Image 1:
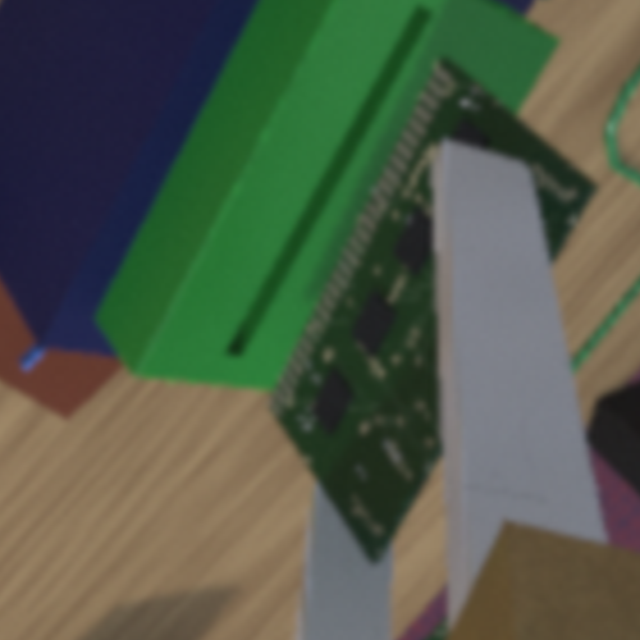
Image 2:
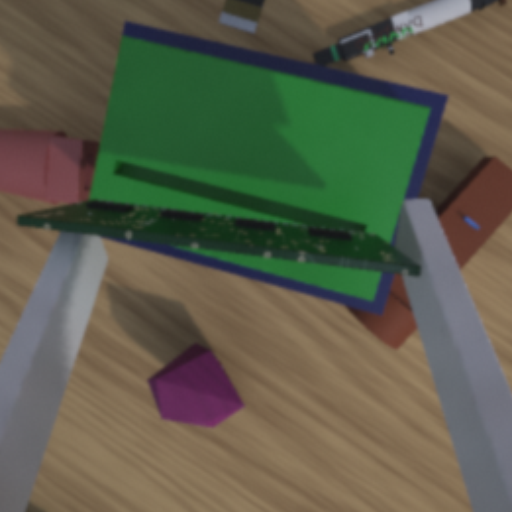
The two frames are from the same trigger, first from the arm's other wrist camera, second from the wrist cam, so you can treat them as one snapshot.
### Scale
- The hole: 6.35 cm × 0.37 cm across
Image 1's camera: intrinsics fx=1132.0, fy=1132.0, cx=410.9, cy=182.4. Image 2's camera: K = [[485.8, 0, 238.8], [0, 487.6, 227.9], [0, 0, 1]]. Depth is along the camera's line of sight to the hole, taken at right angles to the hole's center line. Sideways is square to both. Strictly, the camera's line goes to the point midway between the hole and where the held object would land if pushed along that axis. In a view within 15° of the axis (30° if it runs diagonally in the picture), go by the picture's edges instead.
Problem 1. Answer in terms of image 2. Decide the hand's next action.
Tilt the gripped object's tail end 4° left, pivoting on its leading end. Roll it 7° clockwise, as seen from its tail end. Shift the gripped object 0.9 mm left and 3.7 mm up in the image. Then slide it straight in.
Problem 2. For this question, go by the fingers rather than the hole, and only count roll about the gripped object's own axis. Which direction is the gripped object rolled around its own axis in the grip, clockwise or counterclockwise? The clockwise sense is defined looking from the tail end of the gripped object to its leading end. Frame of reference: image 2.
clockwise
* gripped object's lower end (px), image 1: (351, 240)
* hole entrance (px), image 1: (325, 188)
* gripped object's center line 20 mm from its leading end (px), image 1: (424, 326)
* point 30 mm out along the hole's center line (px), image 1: (436, 295)
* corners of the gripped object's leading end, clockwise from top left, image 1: (436, 61), (445, 63), (276, 398), (267, 398)
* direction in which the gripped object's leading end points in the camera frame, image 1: [-0.52, -0.54, 0.66]
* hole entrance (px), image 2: (236, 198)
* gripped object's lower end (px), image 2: (232, 219)
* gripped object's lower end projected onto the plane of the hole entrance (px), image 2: (240, 213)
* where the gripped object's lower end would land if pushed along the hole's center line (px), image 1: (304, 194)
